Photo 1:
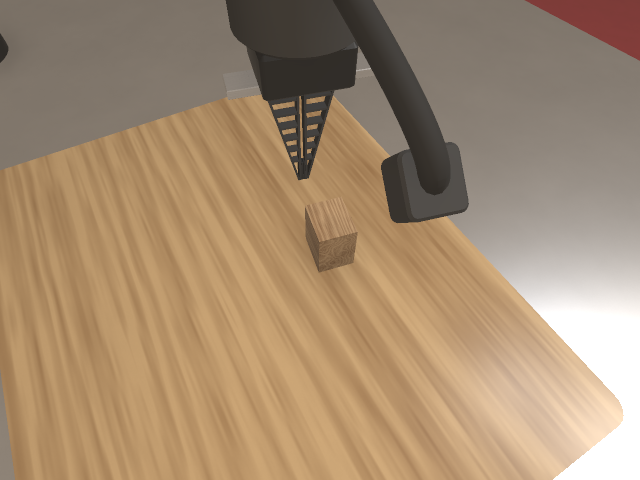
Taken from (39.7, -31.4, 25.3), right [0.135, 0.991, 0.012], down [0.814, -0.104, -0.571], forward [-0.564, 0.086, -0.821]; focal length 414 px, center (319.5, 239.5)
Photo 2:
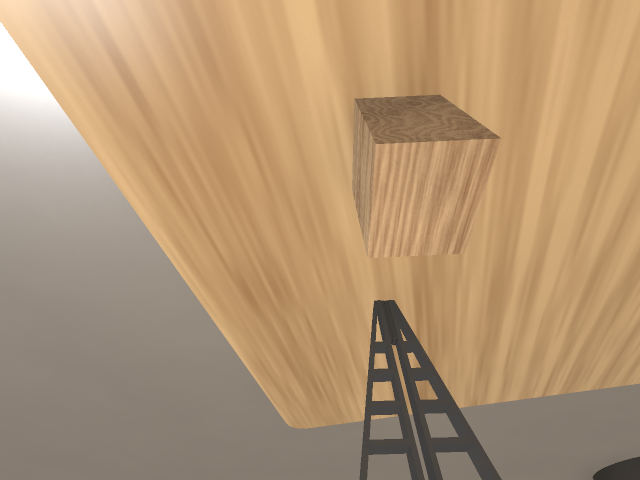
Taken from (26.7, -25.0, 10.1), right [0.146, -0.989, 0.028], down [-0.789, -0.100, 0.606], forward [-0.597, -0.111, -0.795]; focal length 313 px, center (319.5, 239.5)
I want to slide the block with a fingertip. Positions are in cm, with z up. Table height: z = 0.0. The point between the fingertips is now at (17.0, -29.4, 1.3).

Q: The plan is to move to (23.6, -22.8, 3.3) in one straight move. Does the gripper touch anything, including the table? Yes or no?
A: No

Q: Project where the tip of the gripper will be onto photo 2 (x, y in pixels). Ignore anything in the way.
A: (196, 155)

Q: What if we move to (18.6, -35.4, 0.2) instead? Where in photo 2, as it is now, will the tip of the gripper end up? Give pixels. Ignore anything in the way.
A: (518, 271)
